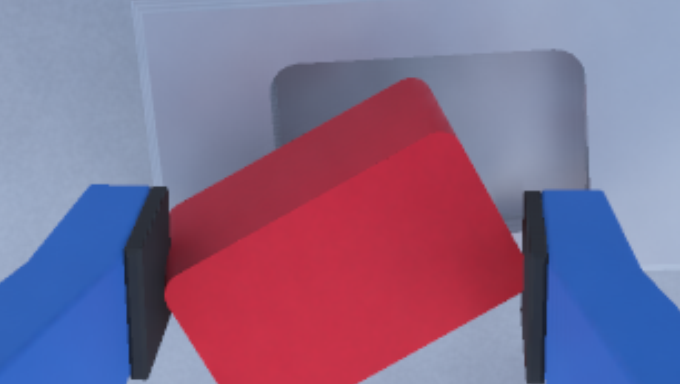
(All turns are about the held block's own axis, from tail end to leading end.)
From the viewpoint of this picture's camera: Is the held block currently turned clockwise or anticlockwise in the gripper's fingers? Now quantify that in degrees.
29° anticlockwise
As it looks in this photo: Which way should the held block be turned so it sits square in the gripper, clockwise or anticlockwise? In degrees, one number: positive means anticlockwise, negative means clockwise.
-29
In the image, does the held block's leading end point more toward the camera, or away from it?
away
